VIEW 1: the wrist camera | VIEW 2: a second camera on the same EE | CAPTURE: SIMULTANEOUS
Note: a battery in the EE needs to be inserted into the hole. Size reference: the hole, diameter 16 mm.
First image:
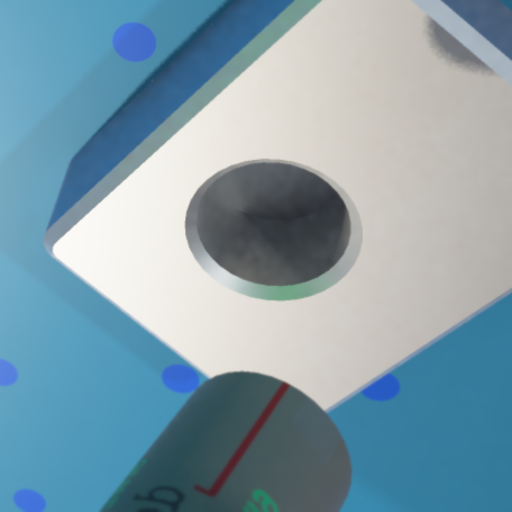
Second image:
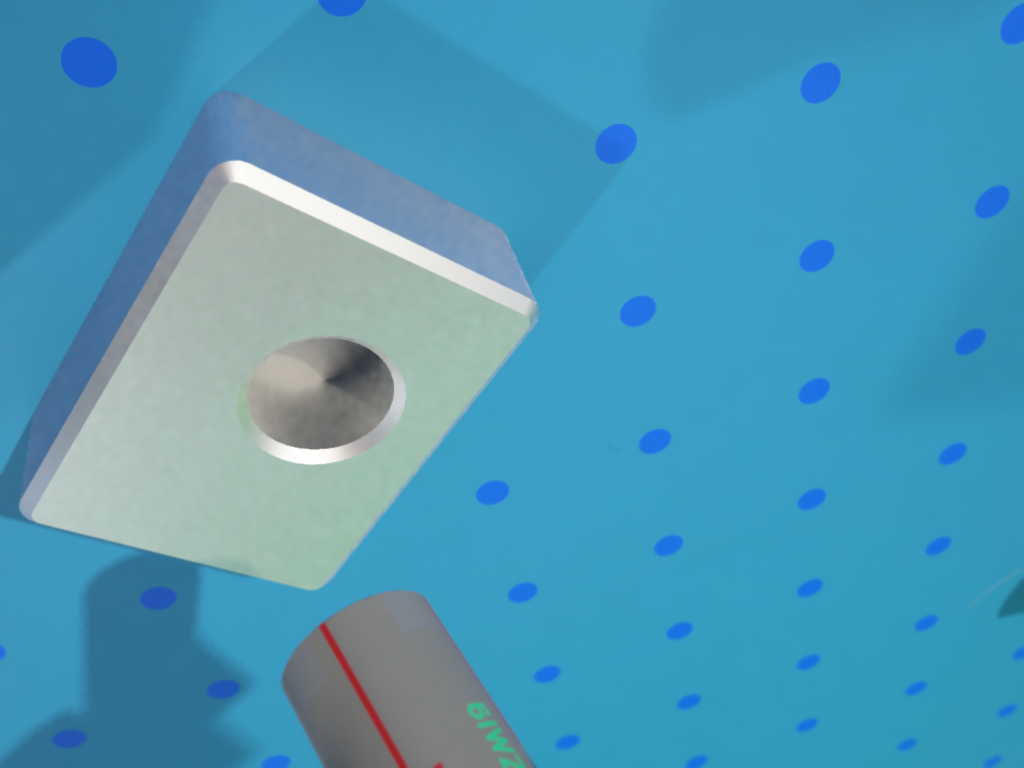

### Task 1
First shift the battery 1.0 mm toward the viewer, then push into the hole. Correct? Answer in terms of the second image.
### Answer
Not yet. Swing the battery's rear end 19° to the left and 8° toward the viewer, pivoting on its leading end. Then make that move, and push it straight in.
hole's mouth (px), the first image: (271,232)
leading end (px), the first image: (265,447)
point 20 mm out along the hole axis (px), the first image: (263,361)
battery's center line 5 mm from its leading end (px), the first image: (243,481)
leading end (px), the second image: (355,643)
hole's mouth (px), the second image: (323,402)
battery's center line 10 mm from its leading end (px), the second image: (411,737)
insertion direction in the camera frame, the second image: [-0.24, -0.63, 0.74]
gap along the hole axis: 31.4 mm
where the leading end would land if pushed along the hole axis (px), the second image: (319,410)
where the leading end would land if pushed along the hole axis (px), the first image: (278,225)
